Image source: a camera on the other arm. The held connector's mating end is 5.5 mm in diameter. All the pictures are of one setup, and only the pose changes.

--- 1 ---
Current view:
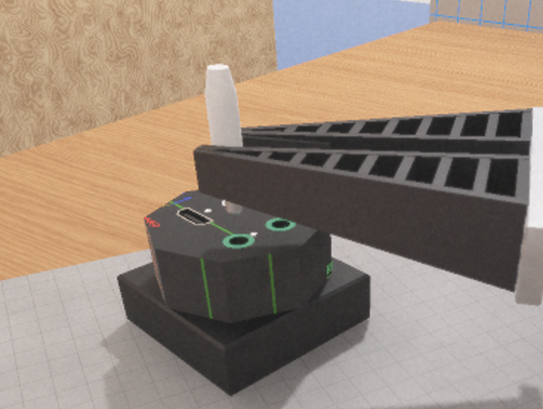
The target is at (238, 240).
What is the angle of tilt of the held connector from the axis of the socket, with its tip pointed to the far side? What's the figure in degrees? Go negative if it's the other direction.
0
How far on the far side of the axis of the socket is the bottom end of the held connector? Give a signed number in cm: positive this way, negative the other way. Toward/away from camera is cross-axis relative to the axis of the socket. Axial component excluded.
0.0
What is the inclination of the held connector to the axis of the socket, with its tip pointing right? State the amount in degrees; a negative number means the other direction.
0
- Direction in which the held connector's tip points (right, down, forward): [-0.02, 0.82, 0.57]

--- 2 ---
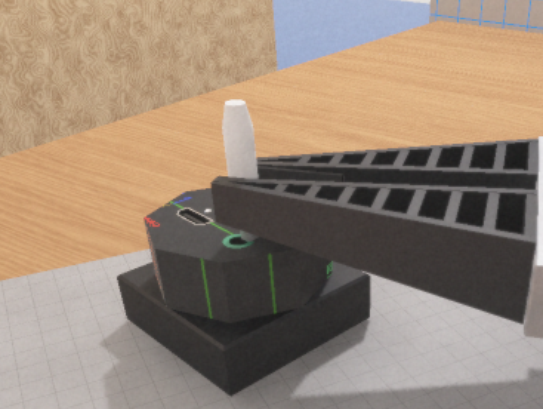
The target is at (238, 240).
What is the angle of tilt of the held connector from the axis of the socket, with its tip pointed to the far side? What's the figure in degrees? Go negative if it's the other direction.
0
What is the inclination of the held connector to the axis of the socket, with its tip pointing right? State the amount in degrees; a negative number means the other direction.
0
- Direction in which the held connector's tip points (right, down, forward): [-0.02, 0.82, 0.57]

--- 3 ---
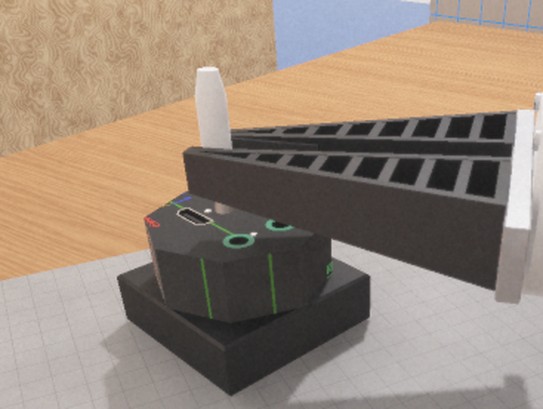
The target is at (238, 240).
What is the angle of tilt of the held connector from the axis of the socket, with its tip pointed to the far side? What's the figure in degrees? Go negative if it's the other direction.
-3
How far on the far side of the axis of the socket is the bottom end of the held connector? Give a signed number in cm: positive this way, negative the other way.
0.4
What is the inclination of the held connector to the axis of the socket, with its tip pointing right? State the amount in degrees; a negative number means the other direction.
-1
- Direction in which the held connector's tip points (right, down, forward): [-0.02, 0.85, 0.52]

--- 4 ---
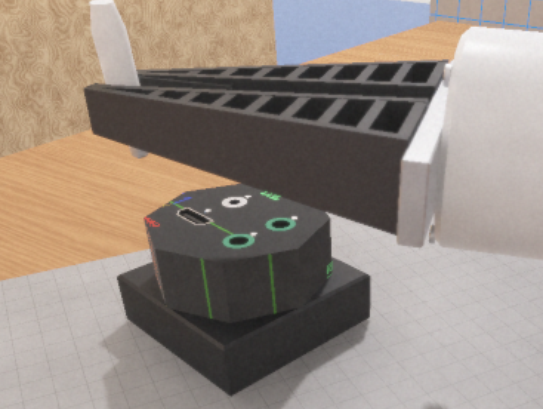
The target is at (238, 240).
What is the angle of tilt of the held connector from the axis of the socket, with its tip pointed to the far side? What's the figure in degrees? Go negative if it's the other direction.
6
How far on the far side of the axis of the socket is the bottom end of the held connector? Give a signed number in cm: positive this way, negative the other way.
1.1
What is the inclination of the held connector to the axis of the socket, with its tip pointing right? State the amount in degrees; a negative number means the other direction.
3
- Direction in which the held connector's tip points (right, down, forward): [0.00, 0.76, 0.65]
